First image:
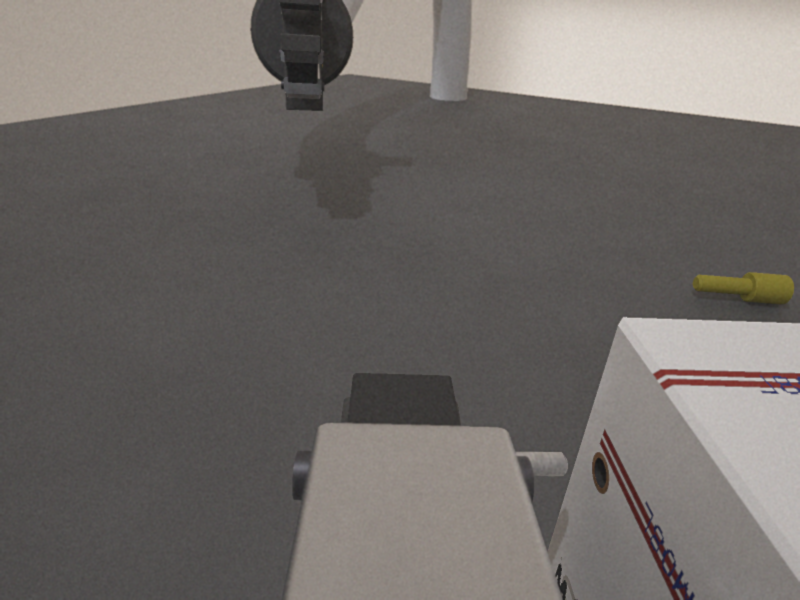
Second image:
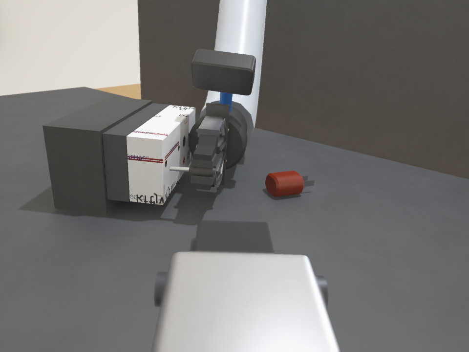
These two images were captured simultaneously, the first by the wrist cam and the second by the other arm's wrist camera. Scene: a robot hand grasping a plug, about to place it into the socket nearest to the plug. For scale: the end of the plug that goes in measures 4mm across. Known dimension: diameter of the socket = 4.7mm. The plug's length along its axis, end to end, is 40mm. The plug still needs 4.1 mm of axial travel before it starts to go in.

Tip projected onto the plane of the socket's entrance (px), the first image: (588, 464)
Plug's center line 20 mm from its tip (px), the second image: (192, 169)
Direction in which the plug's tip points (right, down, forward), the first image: [1.00, 0.03, 0.09]
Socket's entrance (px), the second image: (166, 163)
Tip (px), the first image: (564, 464)
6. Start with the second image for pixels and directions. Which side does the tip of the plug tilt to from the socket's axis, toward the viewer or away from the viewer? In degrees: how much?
Toward, 2°
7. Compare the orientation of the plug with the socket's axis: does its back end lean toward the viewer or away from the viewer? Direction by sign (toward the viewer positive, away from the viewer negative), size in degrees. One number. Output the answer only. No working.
-2
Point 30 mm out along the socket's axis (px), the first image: (416, 468)
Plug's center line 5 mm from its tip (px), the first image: (536, 463)
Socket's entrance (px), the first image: (600, 472)
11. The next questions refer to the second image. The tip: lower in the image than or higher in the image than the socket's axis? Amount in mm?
Lower, 4.0 mm
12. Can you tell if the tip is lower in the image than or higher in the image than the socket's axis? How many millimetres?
Lower, 4.0 mm
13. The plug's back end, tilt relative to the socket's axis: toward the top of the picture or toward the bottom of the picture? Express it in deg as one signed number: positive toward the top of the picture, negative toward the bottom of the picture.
2
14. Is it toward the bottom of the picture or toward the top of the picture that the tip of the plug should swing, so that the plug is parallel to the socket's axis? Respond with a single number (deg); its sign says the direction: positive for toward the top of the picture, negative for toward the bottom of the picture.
2
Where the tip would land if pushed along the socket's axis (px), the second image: (164, 168)
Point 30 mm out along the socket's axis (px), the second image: (200, 167)
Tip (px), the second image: (169, 168)
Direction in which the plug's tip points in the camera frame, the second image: [-1.00, -0.06, 0.06]
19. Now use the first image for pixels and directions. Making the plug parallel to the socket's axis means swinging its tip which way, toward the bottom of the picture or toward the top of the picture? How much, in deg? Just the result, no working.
Down, 1°
